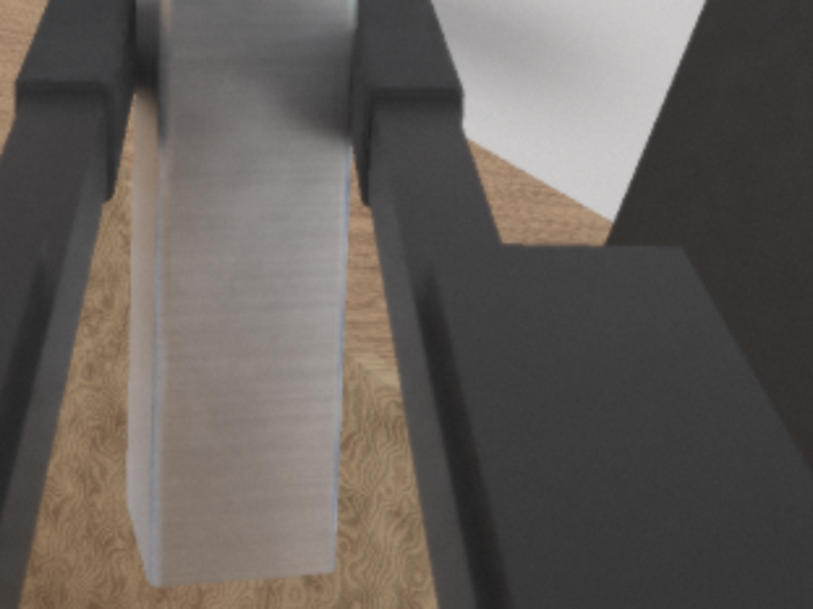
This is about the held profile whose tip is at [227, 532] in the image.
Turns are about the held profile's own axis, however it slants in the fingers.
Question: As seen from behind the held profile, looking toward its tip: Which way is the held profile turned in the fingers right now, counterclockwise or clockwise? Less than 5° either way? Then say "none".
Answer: Counterclockwise
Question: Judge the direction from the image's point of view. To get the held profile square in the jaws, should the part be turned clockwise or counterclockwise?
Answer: Clockwise
